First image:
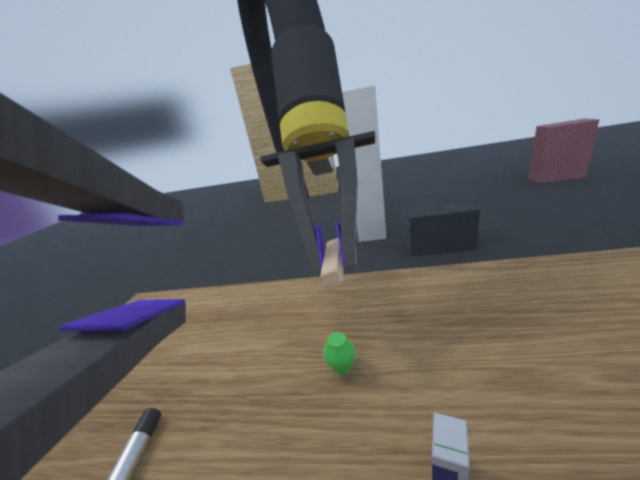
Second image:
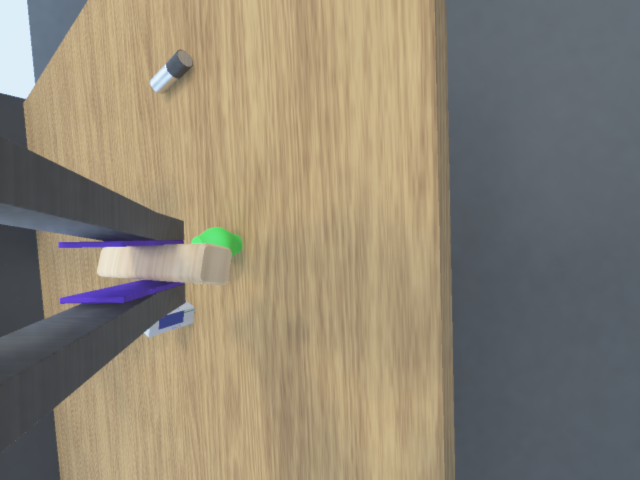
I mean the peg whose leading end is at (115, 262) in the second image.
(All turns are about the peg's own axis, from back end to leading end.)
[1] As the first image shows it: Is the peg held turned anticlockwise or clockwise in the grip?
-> Anticlockwise

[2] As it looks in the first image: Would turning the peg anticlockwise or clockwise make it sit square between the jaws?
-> Clockwise

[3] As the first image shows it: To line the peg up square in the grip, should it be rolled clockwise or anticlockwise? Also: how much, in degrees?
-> 12 degrees clockwise

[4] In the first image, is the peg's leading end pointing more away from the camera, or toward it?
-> Toward

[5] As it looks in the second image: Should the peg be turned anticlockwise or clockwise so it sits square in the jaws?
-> Anticlockwise
